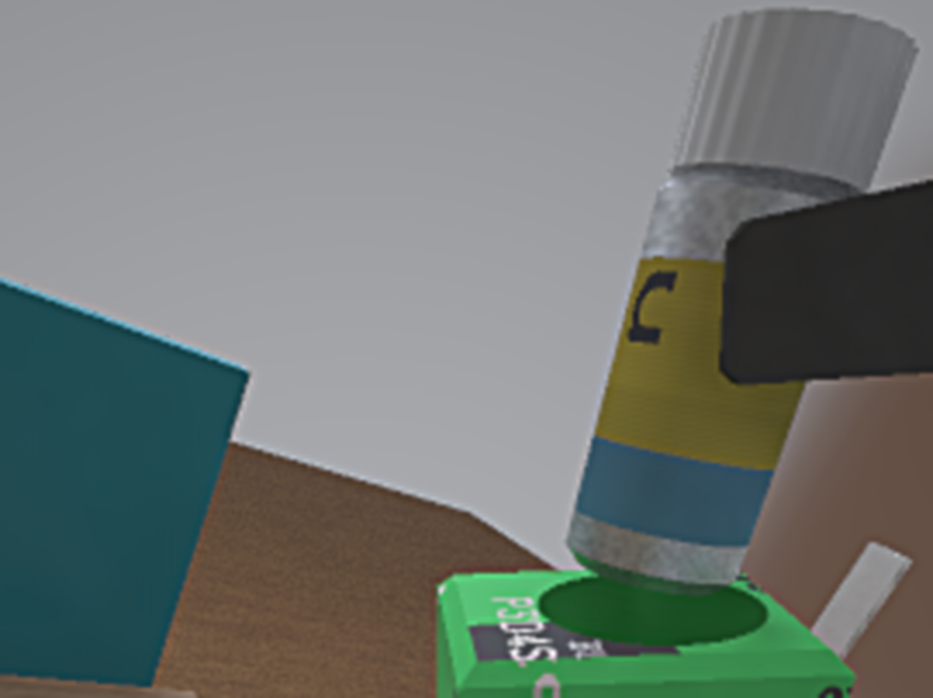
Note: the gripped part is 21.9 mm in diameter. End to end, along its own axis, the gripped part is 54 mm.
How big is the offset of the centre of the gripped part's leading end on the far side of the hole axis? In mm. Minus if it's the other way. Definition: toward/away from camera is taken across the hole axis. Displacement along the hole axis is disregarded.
6.3

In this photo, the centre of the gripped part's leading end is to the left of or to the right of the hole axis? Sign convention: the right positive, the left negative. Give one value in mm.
-1.0

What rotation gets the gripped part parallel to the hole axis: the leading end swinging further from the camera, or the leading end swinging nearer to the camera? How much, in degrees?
Further, 6 degrees

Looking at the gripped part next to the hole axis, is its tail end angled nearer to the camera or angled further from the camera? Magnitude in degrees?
Further, 6 degrees

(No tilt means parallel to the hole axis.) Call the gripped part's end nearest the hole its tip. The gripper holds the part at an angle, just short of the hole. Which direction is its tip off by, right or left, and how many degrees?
Left, 10 degrees
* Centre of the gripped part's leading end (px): (644, 574)
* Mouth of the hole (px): (649, 605)
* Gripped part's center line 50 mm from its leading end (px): (791, 98)
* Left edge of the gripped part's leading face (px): (576, 559)
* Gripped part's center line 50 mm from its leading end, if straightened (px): (704, 87)
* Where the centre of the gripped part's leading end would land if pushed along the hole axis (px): (642, 589)
